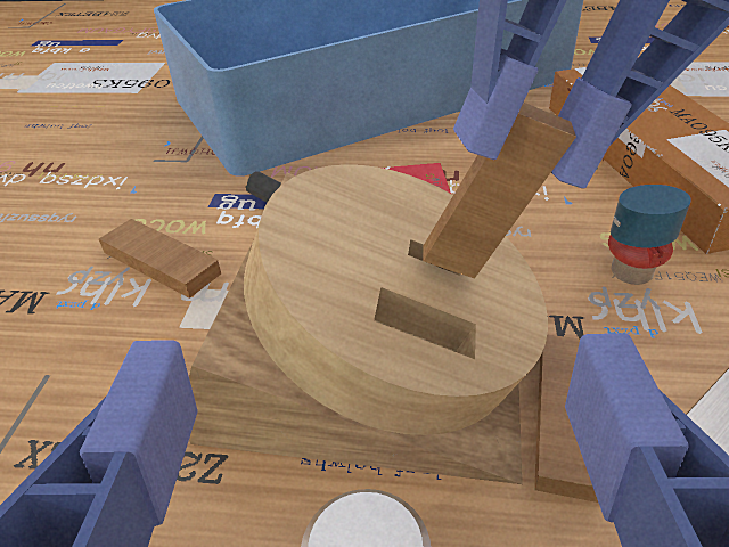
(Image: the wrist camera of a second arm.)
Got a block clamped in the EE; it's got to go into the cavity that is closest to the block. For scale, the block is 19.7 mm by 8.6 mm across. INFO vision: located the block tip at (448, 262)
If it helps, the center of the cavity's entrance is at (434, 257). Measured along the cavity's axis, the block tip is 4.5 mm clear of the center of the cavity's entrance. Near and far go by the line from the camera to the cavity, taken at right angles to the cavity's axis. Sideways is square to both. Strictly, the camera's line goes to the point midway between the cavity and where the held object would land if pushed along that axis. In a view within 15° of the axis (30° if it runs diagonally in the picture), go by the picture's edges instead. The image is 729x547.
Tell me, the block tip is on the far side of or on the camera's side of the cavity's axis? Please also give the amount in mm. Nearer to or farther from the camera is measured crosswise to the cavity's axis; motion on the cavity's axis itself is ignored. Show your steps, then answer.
Tip at (448, 262), cavity at (434, 257)
Gap along the axis ≈ 4.5 mm
Pushed straight in, it lands at (443, 270)
Its miss has a component of 7.1 px towards the camera
Scale that way ≈ 1.67 px/mm
Offset = 7.1 / 1.67 = 4.3 mm
Answer: Camera's side, 4.3 mm
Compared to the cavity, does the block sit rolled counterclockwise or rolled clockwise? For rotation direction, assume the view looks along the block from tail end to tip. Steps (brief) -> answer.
Across its tip, its midline runs from (423, 253) to (473, 270)
Matched to the cavity, that would run from (423, 251) to (473, 272)
So it's rolled about 5° counterclockwise
Answer: Counterclockwise
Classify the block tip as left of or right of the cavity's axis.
Right
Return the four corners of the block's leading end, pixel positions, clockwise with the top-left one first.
(423, 245), (473, 262), (474, 279), (423, 261)
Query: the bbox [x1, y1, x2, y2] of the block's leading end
[423, 245, 474, 279]
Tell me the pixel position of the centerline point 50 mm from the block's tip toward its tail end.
(523, 148)
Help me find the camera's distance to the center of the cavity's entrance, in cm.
22.3 cm
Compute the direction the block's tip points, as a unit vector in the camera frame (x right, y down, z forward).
[-0.35, 0.66, 0.66]
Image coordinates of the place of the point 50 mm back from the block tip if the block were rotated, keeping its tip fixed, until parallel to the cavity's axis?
(520, 147)
